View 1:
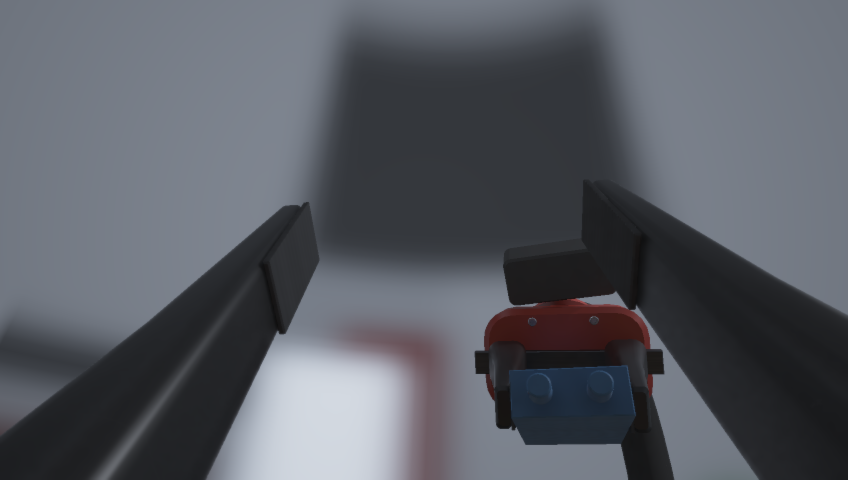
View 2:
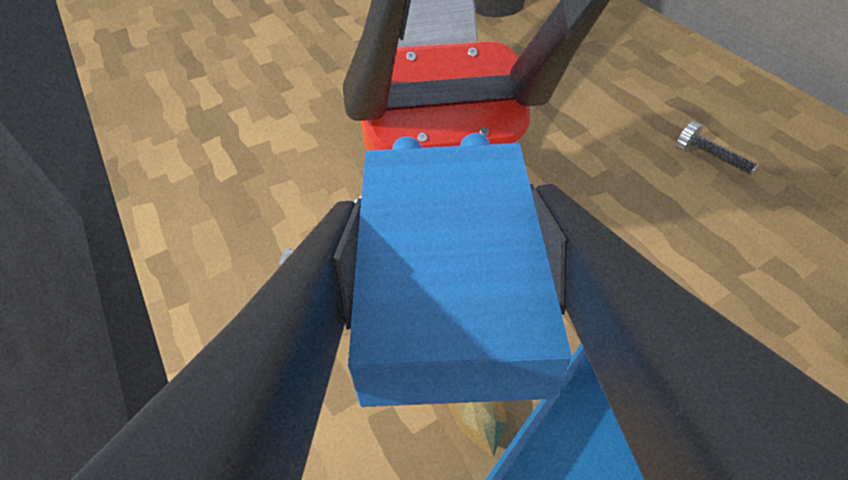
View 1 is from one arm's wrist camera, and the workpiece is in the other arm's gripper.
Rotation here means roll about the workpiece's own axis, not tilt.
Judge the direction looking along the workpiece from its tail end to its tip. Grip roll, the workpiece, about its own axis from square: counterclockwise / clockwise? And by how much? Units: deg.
Clockwise, 2°
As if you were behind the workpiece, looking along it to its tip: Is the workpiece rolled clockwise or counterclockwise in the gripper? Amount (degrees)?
Clockwise, 2°
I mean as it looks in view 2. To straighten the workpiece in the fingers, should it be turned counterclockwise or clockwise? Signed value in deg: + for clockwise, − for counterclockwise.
-2
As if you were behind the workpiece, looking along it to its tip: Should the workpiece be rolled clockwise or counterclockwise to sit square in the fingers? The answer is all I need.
Counterclockwise
